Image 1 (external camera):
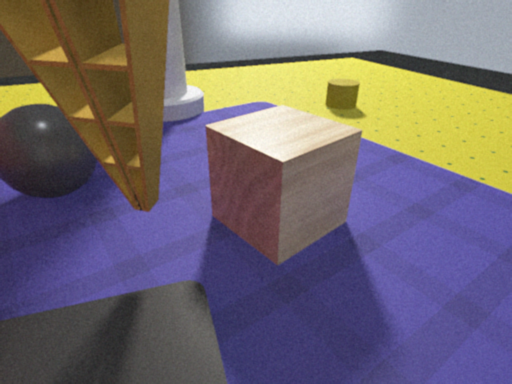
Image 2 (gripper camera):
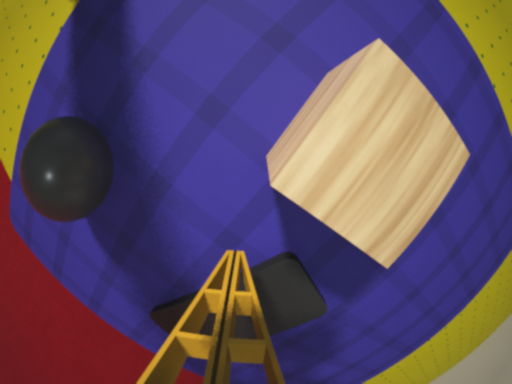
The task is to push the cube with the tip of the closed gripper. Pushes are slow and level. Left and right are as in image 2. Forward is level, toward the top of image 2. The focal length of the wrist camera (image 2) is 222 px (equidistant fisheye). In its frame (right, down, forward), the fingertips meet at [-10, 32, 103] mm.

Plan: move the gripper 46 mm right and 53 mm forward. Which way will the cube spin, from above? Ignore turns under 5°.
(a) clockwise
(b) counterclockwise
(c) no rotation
a

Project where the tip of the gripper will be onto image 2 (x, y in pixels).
[344, 147]

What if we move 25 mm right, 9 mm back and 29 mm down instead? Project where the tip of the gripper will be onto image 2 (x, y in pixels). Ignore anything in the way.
[281, 243]

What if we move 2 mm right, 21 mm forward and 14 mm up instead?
[235, 234]
